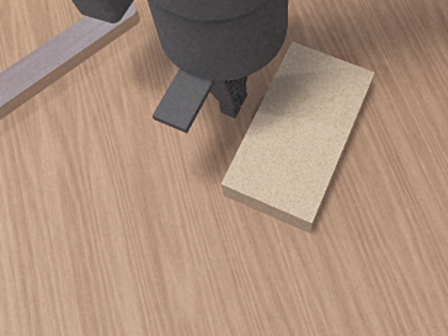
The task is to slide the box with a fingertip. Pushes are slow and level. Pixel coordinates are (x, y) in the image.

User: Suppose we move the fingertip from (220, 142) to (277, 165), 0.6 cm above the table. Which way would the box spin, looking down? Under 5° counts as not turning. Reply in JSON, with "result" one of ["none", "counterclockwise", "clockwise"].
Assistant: {"result": "counterclockwise"}
